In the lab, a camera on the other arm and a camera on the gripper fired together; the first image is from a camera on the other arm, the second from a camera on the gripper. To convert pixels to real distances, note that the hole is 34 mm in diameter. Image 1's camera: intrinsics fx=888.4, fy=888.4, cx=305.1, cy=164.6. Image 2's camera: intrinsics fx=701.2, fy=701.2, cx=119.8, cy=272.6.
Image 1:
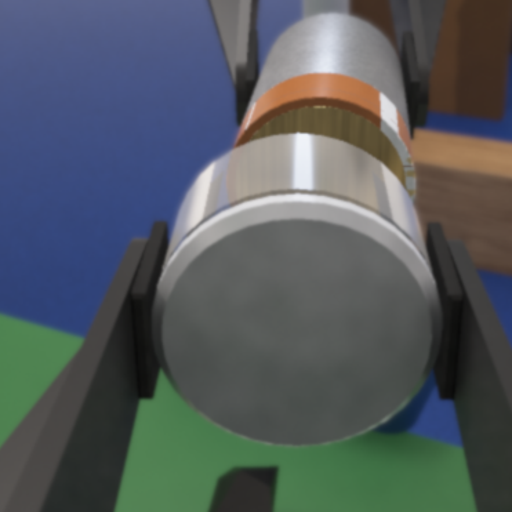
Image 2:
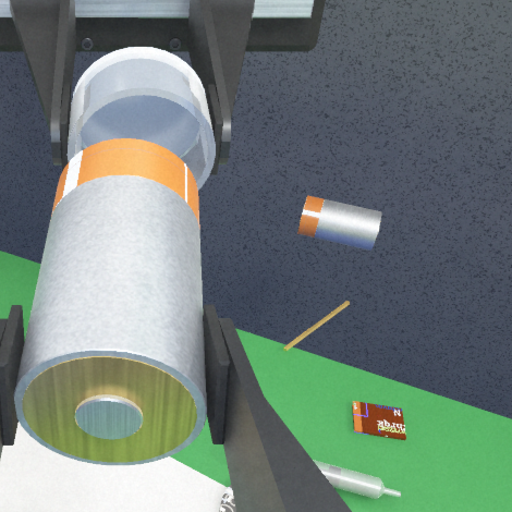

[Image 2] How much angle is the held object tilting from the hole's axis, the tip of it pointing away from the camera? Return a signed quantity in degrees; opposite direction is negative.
0

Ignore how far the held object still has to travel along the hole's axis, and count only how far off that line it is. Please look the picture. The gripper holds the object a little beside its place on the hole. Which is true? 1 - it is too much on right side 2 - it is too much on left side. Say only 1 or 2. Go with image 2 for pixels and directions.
2

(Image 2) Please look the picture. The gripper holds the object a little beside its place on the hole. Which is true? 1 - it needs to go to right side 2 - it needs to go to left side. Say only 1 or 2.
1

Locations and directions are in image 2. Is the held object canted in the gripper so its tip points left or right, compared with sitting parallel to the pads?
Right

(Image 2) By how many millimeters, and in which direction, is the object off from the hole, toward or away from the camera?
1 mm toward the camera

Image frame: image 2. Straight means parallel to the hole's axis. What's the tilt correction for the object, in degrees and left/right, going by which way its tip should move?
4° left

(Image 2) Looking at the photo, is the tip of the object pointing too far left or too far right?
It's pointing too far right.

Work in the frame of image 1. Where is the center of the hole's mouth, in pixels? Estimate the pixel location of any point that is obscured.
(297, 248)

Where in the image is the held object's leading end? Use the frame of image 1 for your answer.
(320, 187)

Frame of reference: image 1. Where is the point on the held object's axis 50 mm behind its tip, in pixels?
(330, 96)

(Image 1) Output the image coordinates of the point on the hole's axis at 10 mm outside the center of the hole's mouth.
(297, 218)

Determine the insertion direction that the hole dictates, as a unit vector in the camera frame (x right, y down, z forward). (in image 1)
[0.01, 0.40, -0.92]

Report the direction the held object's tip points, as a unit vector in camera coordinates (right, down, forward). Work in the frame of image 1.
[-0.06, 0.39, -0.92]

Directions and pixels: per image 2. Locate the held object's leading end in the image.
(127, 198)

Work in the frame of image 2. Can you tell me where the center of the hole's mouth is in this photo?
(141, 155)

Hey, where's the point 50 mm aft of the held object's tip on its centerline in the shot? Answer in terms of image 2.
(113, 364)

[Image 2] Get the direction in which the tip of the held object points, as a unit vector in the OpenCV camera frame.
[0.06, -0.68, 0.73]

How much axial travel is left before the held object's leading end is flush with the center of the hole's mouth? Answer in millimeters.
20 mm

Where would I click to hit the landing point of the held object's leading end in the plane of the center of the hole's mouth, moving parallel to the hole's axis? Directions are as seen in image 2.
(126, 152)

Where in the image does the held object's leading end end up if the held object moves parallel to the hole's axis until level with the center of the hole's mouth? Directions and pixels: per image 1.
(323, 242)
